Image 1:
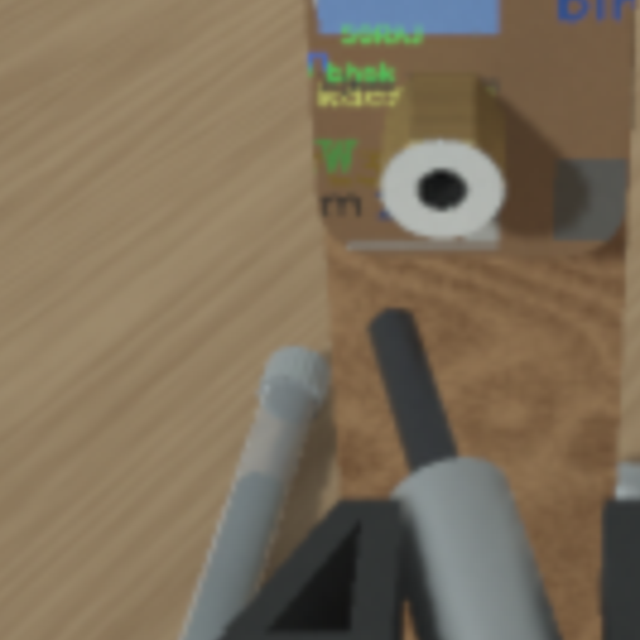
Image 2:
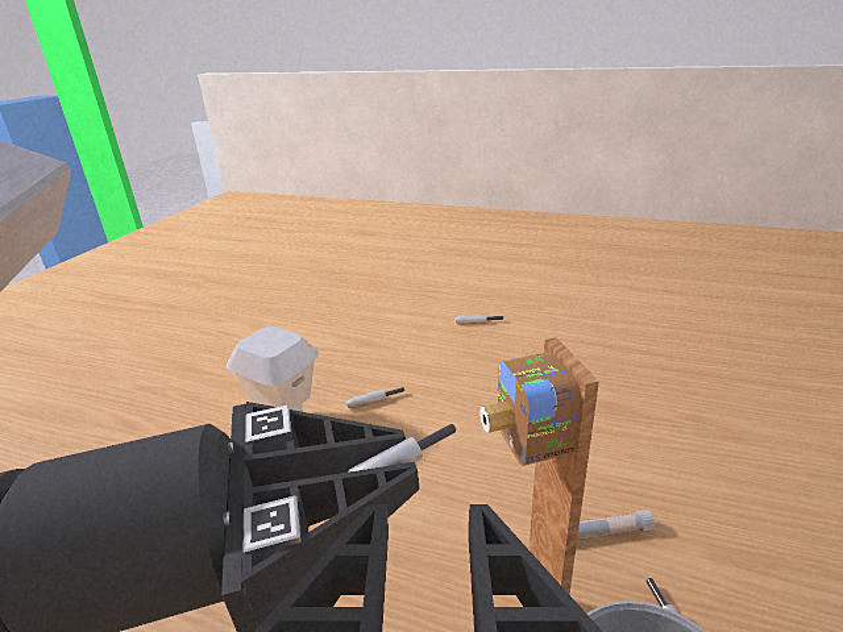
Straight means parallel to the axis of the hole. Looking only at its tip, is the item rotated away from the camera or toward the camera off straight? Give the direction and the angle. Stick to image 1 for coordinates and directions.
Toward the camera, 4°
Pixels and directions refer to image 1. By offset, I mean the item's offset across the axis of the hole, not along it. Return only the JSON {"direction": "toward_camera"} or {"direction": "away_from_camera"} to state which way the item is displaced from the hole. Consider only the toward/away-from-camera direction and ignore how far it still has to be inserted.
{"direction": "away_from_camera"}
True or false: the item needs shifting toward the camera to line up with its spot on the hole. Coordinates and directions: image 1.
True
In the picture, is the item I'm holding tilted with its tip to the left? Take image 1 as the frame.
Yes
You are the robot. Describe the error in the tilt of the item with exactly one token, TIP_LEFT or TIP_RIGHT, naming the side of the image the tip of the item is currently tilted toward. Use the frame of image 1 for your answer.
TIP_LEFT
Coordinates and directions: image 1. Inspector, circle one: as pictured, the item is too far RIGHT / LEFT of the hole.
Left
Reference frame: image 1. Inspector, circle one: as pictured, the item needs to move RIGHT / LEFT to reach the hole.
Right
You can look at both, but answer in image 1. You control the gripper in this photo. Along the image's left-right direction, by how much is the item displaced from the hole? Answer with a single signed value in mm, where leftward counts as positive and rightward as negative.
+4 mm
